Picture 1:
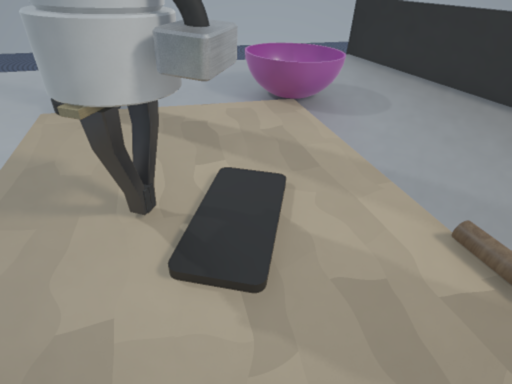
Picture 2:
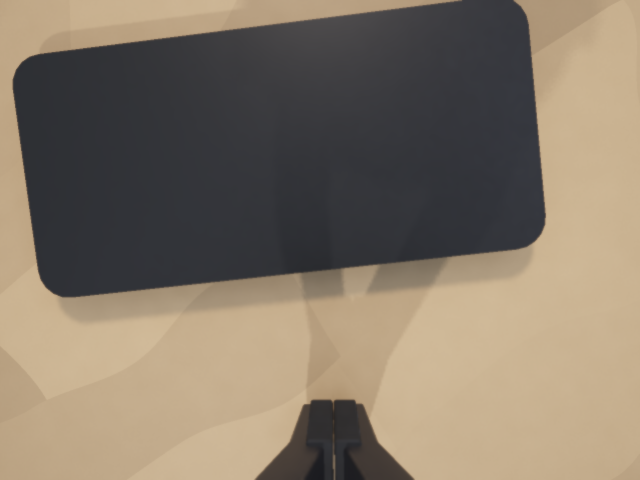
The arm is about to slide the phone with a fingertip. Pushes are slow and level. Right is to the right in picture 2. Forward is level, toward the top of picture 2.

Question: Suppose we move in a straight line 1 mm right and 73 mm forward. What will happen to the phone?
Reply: It slides, and turns counterclockwise by about 15° (seen from above).

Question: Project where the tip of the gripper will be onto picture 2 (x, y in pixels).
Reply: (335, 176)

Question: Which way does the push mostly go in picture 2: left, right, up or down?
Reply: up

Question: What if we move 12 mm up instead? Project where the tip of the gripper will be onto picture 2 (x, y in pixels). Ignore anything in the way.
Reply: (333, 453)

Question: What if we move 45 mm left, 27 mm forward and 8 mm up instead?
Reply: (167, 344)

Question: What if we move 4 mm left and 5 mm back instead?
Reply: (320, 444)
